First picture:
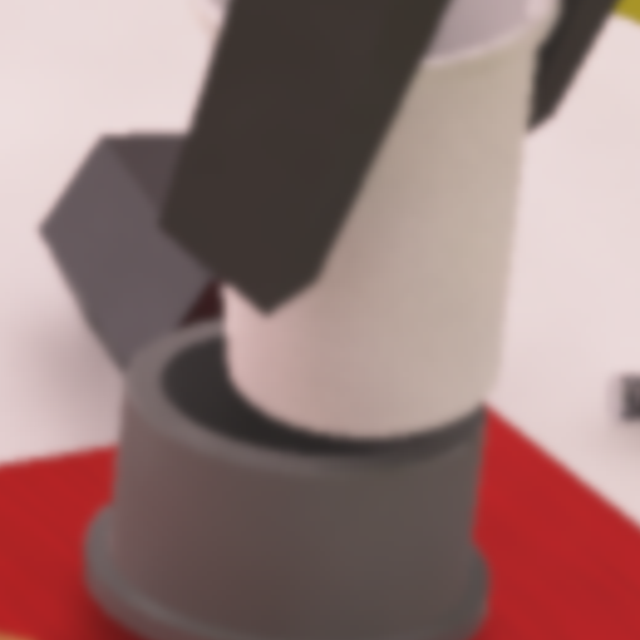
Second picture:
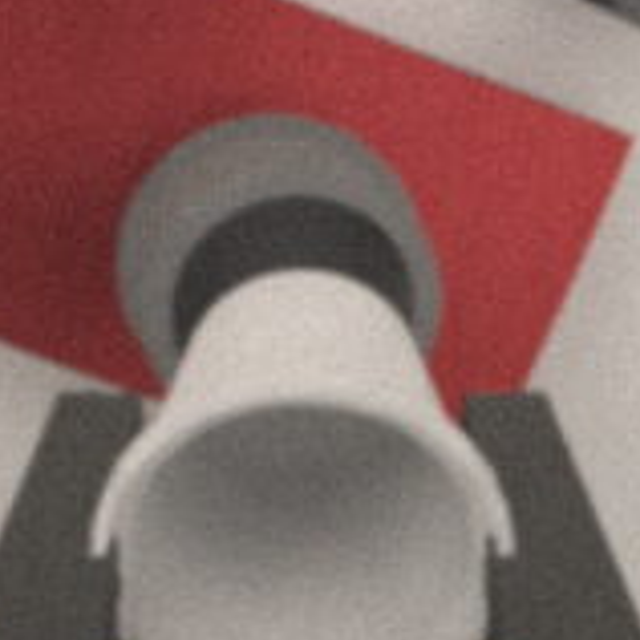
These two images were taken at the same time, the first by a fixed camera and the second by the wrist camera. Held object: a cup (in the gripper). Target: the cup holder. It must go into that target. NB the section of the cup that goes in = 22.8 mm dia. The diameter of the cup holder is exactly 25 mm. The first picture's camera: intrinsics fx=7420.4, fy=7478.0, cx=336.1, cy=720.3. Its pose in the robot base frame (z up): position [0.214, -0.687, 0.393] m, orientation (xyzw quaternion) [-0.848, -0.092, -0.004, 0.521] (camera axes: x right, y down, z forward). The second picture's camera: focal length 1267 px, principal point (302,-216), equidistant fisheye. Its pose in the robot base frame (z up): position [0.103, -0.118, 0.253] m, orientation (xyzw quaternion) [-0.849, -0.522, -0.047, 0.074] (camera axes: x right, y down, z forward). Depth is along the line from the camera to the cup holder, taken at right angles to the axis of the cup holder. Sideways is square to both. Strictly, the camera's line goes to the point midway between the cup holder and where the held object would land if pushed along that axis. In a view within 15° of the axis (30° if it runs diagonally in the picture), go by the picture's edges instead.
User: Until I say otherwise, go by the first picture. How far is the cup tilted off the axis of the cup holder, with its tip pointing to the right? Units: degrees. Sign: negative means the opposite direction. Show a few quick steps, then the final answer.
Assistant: Tip at (365,362)
10 mm back along its center line: (367,259)
If it were straight, that would be at (377,252)
The difference has a component of 9.4 px to the left
At about 12.05 px/mm, that's 9.4 / 12.05 = 0.8 mm
Its back end leans asin(0.8 / 10) = 5° that way, so its tip points to the right
Answer: 5

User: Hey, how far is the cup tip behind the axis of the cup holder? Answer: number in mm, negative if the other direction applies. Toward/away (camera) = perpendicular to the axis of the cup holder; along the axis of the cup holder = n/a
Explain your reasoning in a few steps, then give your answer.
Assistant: The first picture: tip at (365,362), cup holder at (306,392)
The second picture: tip at (302,377), cup holder at (294,311)
Let g be the gap along the axis, d the offset away from the first picture's camera, and s the offset to the right in the first picture
s ≈ 4.6 mm
In the first picture it looks 3.0 mm out along the axis: 0.91 g + 0.42 d = 3.0
In the second picture it looks -2.1 mm across the axis (right is positive): 0.98 d + 0.18 s = -2.1
Solving: g = 4.7 mm, d = -3.0 mm
Answer: -3.0

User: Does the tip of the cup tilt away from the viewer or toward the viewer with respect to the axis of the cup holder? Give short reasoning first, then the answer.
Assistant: Tip at (365,362)
10 mm back along its center line: (367,259)
If it were straight, that would be at (377,252)
The difference has a component of 6.6 px toward the viewer
At about 4.87 px/mm, that's 6.6 / 4.87 = 1.4 mm
Its back end leans asin(1.4 / 10) = 8° that way, so its tip points away from the viewer
Answer: Away

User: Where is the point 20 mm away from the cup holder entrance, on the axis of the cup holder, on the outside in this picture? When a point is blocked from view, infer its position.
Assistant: (330,173)

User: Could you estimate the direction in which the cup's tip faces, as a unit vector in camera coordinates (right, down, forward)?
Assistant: [-0.02, 0.82, 0.57]

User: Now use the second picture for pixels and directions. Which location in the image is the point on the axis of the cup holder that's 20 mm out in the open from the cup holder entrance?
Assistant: (329,385)

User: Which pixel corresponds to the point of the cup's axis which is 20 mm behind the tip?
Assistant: (302,466)

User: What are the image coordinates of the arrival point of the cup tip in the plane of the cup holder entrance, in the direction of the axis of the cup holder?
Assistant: (294,360)

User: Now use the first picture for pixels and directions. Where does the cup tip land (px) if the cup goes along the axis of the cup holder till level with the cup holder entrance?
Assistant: (359,413)
